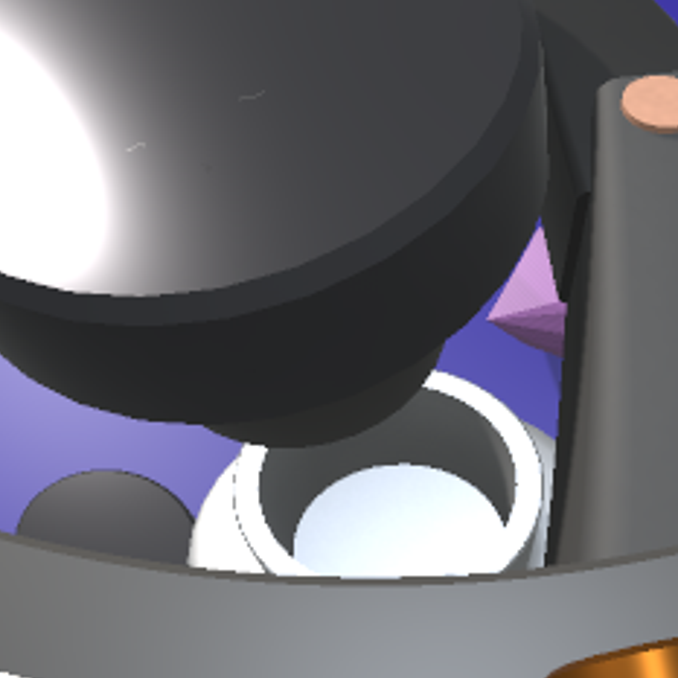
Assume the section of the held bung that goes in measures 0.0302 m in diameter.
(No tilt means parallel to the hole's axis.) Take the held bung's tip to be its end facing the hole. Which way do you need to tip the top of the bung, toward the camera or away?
toward
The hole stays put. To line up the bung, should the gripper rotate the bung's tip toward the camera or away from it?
Rotate the tip 3° away from the camera.
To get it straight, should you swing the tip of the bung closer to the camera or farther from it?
farther
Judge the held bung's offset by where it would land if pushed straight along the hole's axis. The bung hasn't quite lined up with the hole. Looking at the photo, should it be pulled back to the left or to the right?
It should be pulled back to the right.
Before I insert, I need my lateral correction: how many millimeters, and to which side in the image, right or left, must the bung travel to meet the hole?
5.1 mm, right
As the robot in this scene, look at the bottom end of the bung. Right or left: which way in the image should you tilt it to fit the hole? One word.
left
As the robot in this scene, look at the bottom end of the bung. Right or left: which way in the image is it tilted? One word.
right
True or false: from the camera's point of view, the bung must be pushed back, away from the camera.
True
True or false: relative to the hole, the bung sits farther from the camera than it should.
False
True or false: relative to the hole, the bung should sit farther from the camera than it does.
True
